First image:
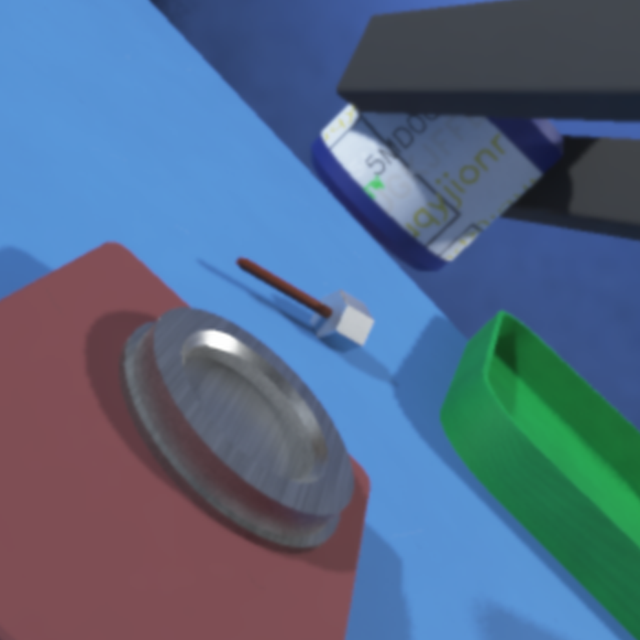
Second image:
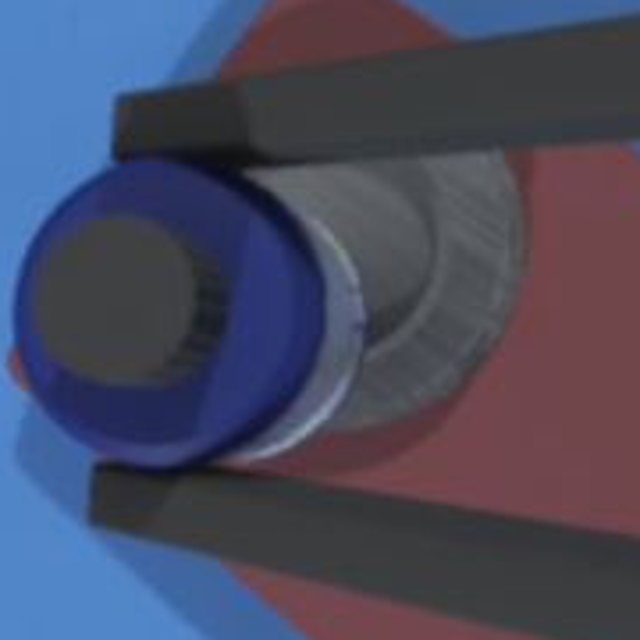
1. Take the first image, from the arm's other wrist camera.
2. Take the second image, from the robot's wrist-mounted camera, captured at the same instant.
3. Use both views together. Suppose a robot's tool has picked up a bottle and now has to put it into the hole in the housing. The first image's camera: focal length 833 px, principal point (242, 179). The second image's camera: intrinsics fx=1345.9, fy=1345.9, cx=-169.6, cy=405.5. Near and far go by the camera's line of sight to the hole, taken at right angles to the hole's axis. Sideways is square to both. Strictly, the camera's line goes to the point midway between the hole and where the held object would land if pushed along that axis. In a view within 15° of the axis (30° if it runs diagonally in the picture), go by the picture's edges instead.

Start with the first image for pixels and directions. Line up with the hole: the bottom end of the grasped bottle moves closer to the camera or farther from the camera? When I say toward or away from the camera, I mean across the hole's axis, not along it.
Farther

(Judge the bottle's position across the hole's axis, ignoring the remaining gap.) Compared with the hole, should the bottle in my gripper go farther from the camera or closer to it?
It should go farther from the camera.

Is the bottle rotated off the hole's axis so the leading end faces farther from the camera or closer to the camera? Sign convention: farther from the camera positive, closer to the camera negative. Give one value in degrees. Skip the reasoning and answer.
-2

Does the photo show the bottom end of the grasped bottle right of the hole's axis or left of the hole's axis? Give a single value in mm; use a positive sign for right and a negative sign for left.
-9.2

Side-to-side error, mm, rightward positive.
-9.2 mm

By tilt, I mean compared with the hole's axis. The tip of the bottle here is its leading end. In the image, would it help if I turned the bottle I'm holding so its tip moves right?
Yes

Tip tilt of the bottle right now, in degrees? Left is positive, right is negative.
+3°
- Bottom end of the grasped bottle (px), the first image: (367, 213)
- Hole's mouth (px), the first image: (256, 402)
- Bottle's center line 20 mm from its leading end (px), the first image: (448, 133)
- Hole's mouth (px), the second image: (312, 248)
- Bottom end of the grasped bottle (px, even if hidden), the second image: (232, 329)
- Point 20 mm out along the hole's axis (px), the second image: (282, 240)
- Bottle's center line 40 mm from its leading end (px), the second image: (126, 302)
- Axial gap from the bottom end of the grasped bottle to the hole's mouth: 45.5 mm
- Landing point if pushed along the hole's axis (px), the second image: (310, 331)
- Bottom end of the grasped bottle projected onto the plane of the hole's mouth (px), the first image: (210, 382)
